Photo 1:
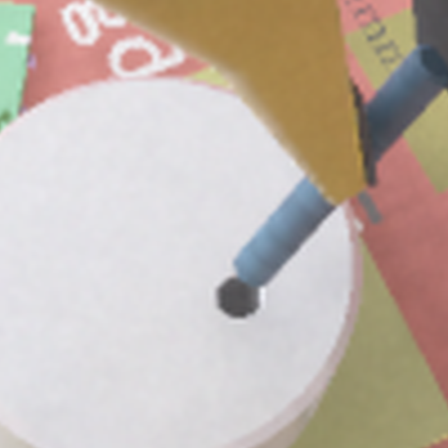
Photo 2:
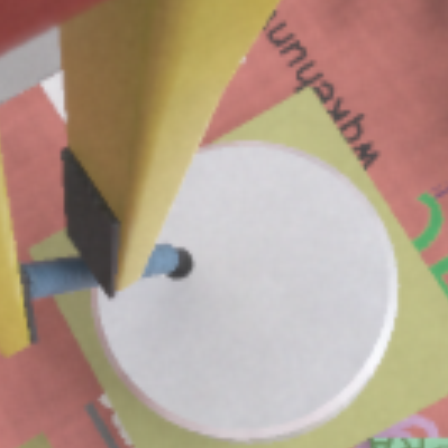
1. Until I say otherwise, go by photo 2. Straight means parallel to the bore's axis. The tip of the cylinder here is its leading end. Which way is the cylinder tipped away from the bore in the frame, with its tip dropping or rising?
rising

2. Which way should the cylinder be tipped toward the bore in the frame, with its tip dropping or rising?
dropping

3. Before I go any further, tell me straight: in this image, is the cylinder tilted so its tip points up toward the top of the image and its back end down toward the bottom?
Yes

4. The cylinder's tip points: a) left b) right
b

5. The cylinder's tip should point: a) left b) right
a
